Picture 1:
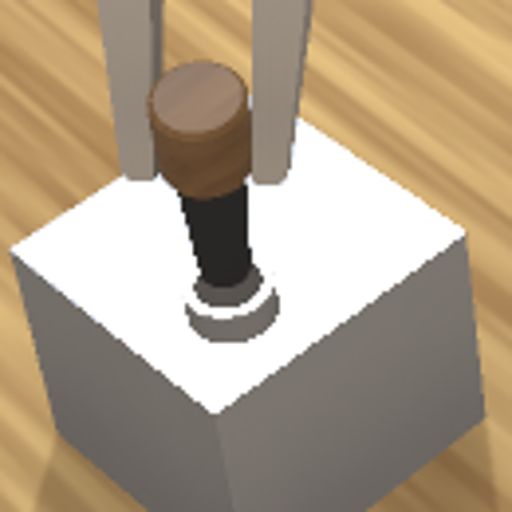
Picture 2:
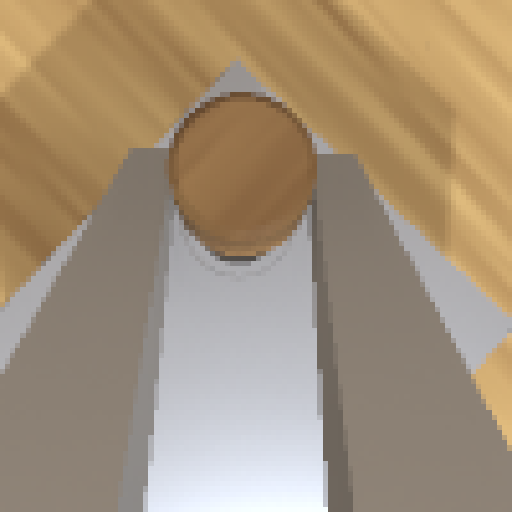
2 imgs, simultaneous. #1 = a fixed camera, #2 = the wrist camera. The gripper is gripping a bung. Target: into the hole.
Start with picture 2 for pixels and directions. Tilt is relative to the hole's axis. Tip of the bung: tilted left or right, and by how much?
Right by 3.7°

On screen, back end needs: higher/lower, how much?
Lower, 10.8°

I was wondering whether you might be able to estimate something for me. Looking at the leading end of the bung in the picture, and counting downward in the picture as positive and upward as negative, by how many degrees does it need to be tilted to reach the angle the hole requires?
-10.8°
